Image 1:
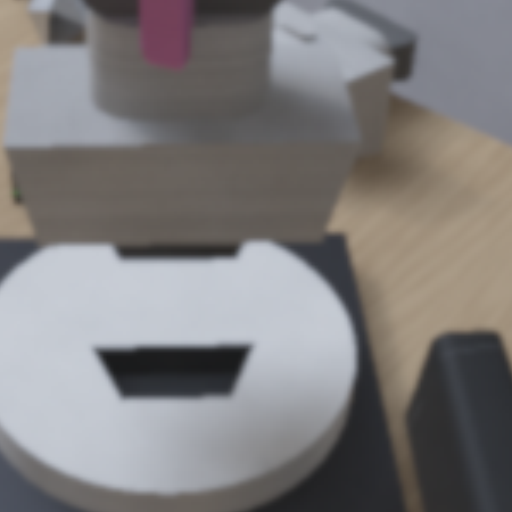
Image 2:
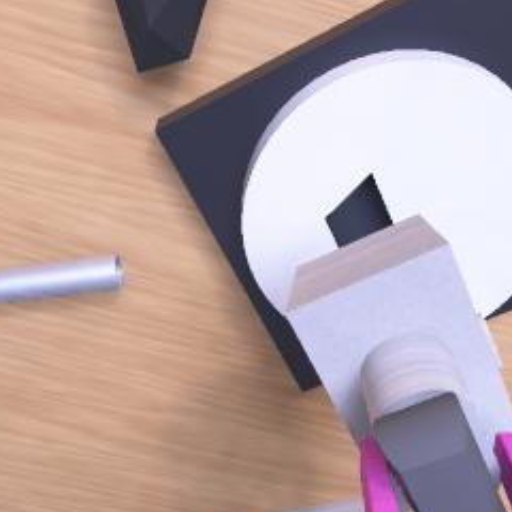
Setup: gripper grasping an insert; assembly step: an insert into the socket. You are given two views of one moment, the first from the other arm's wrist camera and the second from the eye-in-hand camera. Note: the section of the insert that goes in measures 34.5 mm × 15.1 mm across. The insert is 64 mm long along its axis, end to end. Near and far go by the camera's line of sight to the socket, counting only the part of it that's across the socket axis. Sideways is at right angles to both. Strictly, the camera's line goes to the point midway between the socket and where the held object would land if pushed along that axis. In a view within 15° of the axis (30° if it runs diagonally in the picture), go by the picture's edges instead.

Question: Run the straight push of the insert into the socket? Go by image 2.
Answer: Yes. It's lined up and straight, so slide it straight in.
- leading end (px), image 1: (176, 235)
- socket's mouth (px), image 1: (174, 371)
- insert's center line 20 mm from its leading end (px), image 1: (178, 148)
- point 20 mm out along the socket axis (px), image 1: (176, 301)
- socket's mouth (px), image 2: (368, 240)
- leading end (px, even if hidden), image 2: (391, 311)
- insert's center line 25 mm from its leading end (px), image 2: (412, 375)
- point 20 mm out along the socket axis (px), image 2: (379, 276)
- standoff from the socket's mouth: 0.037 m
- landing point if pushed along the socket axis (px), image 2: (368, 240)
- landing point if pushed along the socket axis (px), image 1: (174, 370)
